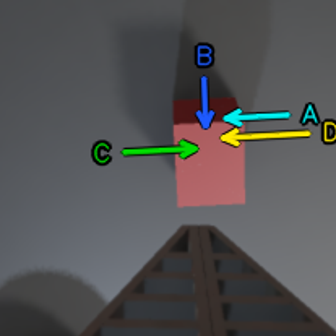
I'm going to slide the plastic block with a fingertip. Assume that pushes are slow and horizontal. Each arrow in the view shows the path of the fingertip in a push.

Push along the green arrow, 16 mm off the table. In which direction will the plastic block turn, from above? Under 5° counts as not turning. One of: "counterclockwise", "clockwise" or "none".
none
